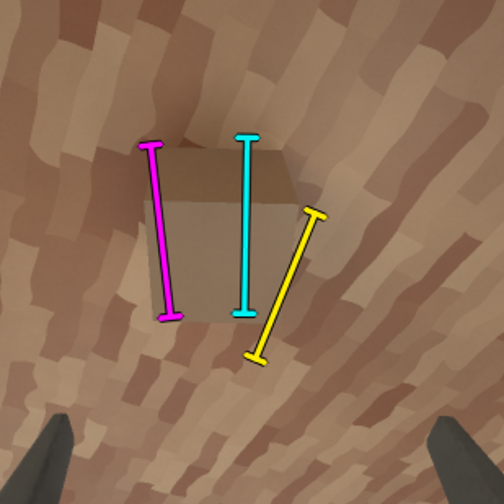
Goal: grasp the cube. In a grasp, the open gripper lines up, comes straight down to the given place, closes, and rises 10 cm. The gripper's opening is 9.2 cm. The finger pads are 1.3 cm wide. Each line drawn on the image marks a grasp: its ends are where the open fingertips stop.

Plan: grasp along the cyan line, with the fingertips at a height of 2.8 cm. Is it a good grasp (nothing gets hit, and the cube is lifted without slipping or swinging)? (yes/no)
yes
